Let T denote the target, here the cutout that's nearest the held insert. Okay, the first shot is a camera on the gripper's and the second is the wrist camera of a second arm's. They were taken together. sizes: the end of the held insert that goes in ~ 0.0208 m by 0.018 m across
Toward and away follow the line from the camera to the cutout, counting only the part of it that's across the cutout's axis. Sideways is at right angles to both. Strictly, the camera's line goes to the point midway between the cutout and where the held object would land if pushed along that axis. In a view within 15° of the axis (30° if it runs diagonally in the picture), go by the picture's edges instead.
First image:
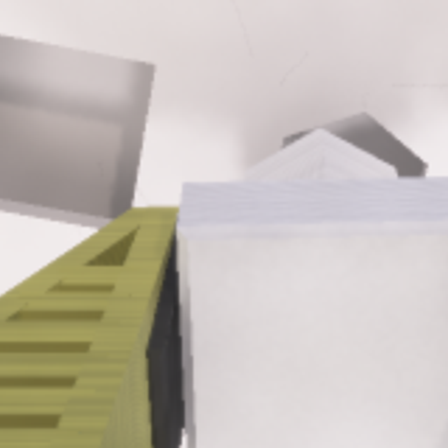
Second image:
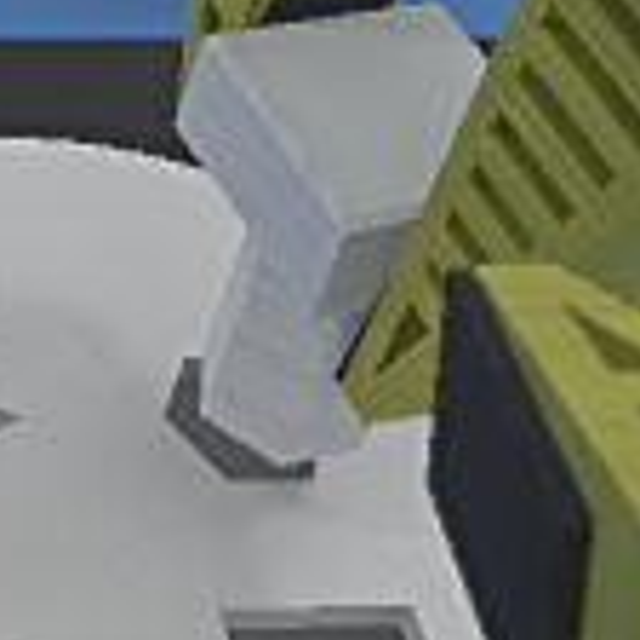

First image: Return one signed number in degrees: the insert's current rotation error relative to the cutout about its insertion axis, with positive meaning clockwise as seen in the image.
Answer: -12
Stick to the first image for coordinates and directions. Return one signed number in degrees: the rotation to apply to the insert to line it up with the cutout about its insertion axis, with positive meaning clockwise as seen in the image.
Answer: 12
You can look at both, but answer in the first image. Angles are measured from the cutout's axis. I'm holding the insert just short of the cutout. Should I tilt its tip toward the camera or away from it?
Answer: Toward the camera.
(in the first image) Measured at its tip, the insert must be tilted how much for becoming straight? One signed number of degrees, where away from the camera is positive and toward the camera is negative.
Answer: -2°
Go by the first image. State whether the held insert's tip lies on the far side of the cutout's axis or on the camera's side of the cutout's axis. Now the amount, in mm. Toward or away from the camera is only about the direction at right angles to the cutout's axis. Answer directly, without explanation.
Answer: Camera's side, 0.6 mm
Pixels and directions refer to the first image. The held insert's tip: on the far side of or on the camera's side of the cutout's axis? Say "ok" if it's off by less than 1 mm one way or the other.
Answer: ok
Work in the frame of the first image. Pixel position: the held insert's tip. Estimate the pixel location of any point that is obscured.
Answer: (320, 208)
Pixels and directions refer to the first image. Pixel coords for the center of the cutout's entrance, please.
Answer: (347, 190)
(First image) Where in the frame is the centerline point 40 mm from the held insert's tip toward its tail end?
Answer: (339, 356)
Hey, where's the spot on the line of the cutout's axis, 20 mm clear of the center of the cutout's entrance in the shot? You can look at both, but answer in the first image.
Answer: (351, 256)
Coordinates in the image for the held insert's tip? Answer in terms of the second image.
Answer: (279, 400)
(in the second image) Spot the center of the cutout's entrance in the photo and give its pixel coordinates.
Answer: (248, 417)
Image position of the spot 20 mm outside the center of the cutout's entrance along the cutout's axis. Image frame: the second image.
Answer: (306, 299)
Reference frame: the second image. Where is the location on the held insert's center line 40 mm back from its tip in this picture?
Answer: (386, 132)
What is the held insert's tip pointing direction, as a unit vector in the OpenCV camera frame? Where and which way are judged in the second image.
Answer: [-0.17, 0.72, 0.67]
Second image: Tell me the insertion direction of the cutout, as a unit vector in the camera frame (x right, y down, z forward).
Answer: [-0.23, 0.70, 0.68]
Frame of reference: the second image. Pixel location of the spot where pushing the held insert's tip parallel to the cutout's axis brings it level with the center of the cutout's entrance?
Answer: (258, 441)
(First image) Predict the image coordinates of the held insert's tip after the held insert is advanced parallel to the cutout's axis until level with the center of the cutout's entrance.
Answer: (320, 186)
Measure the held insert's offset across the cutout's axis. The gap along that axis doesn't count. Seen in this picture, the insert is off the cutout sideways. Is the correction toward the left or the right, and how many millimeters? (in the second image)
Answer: Toward the left, 2.2 mm
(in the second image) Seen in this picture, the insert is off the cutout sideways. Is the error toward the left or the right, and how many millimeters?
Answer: Toward the right, 2.2 mm
